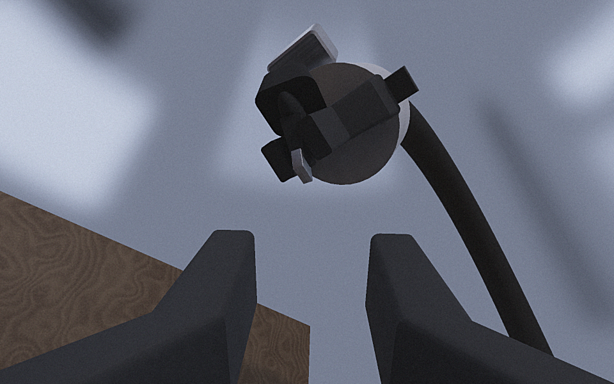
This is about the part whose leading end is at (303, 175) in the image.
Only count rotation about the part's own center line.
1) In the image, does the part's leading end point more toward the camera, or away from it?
toward
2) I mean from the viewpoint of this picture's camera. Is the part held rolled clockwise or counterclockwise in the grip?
clockwise
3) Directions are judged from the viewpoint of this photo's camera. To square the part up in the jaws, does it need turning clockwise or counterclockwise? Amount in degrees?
counterclockwise, 20 degrees
